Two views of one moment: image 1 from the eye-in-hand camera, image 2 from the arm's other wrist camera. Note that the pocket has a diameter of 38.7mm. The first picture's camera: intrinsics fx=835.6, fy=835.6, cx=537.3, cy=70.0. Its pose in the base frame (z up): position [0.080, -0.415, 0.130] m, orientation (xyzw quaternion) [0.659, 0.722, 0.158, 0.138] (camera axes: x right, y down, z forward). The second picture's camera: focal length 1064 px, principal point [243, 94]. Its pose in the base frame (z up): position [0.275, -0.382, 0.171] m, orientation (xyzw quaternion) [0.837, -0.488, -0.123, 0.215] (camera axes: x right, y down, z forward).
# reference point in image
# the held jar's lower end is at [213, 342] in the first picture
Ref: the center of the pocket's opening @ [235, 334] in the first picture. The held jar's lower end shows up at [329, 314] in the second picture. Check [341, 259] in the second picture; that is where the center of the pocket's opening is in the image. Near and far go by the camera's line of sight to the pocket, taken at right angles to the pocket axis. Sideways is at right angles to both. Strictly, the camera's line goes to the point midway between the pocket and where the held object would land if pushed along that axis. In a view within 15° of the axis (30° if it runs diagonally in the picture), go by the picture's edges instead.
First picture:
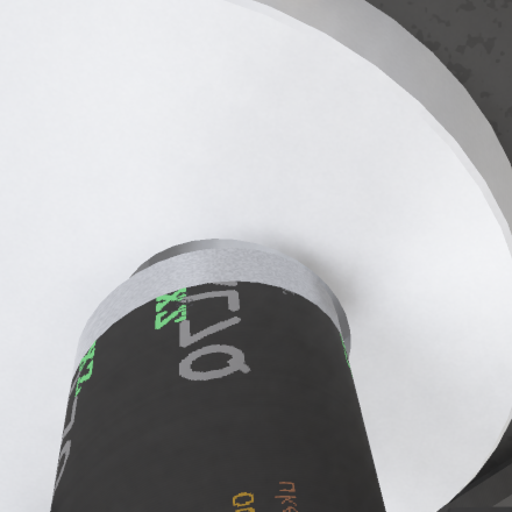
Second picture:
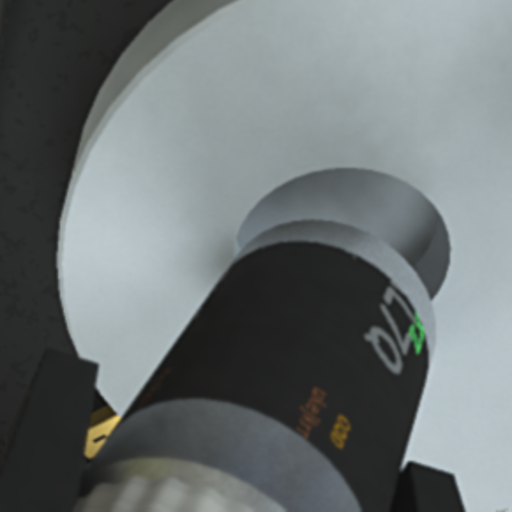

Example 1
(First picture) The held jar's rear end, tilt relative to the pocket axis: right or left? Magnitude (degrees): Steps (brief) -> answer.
Leading end at [213, 342]
20 mm back along its center line: [218, 441]
If it were straight, that would be at [162, 448]
The difference has a component of 48.1 px right
At about 7.59 px/mm, that's 48.1 / 7.59 = 6.3 mm
Its rear end leans asin(6.3 / 20) = 18° that way, so its leading end points left
=> Right, 18 degrees
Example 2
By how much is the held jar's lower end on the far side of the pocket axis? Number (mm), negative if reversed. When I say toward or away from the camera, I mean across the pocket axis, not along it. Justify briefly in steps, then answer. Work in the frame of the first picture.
The first picture: leading end at [213, 342], pocket at [235, 334]
The second picture: leading end at [329, 314], pocket at [341, 259]
Let g be the gap along the axis, d the offset away from the first picture's camera, and s the offset to the right in the first picture
s ≈ -2.5 mm
In the first picture it looks 2.2 mm out along the axis: 0.71 g + 0.71 d + 0.01 s = 2.2
In the second picture it looks 9.0 mm out along the axis: 0.61 g - 0.39 d - 0.69 s = 9.0
Solving: g = 8.5 mm, d = -5.4 mm
=> -5.4
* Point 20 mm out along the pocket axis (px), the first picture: [191, 429]
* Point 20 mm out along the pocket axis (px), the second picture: [352, 335]
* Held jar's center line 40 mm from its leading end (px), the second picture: [259, 457]
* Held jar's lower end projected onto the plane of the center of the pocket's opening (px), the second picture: [325, 282]
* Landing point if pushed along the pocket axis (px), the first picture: [231, 306]
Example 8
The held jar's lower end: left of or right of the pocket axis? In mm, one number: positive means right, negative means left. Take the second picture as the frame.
-3.4
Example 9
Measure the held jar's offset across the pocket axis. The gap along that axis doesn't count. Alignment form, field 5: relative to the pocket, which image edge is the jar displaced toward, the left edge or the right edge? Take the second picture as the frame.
Left edge
